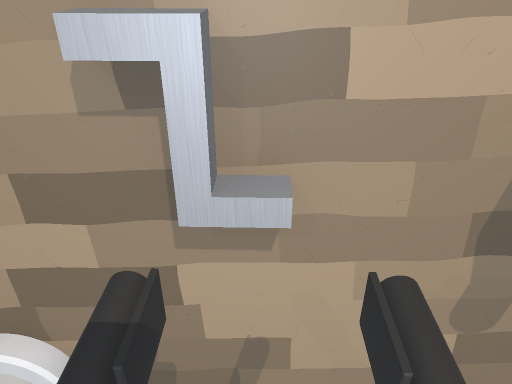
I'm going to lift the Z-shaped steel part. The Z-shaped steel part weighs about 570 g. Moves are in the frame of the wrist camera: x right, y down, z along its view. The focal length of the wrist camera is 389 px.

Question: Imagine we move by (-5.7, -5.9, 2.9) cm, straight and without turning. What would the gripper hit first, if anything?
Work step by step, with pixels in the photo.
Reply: Path of the gripper's tip: (262, 295) to (105, 114)
Height above the table: 10.0 cm to 4.7 cm
Nothing is in the way.
Answer: Nothing
